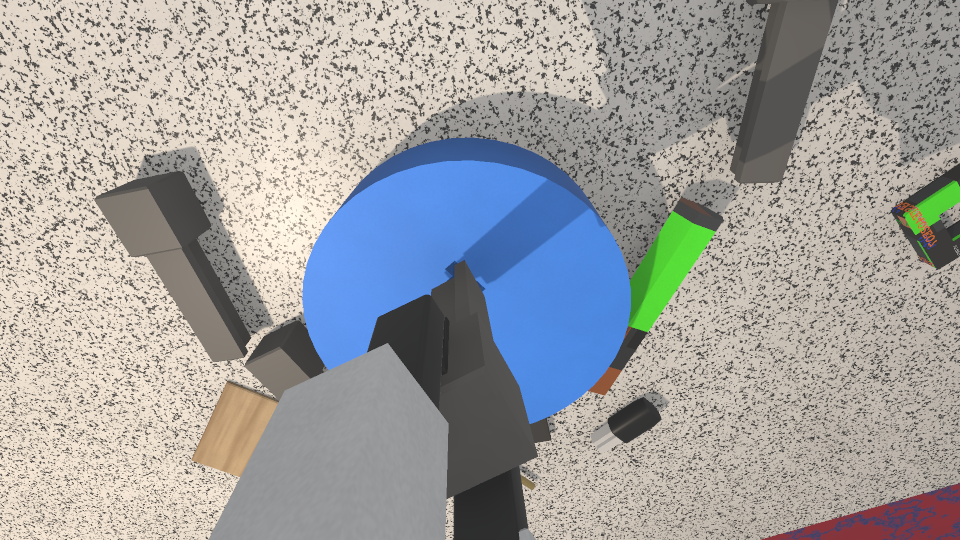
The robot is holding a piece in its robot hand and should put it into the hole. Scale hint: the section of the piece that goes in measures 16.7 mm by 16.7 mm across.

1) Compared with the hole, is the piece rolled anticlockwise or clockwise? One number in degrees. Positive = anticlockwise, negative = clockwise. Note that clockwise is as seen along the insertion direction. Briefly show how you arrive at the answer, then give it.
Across its tip, its midline runs from (439, 295) to (472, 278)
Matched to the hole, that would run from (442, 299) to (469, 274)
So it's rolled about 16° clockwise
Answer: -16

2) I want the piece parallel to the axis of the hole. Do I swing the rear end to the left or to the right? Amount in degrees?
Left, 2°

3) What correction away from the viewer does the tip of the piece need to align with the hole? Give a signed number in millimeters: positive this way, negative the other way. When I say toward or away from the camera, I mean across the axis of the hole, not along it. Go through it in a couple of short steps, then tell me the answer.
Tip at (455, 287), hole at (454, 288)
Gap along the axis ≈ 6.0 mm
Pushed straight in, it lands at (456, 279)
Its miss has a component of 8.9 px toward the viewer
Scale that way ≈ 2.14 px/mm
Offset = 8.9 / 2.14 = 4.2 mm
Answer: 4.2

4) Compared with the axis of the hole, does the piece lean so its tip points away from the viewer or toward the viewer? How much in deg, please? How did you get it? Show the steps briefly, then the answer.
Tip at (455, 287)
50 mm back along its center line: (456, 346)
If it were straight, that would be at (447, 376)
The difference has a component of 28.4 px toward the viewer
At about 2.73 px/mm, that's 28.4 / 2.73 = 10.4 mm
Its rear end leans asin(10.4 / 50) = 12° that way, so its tip points away from the viewer
Answer: Away, 12°

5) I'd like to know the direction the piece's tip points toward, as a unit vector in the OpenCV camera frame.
[-0.06, -0.29, 0.95]

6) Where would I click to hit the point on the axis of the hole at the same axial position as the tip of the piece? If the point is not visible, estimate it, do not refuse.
(453, 296)
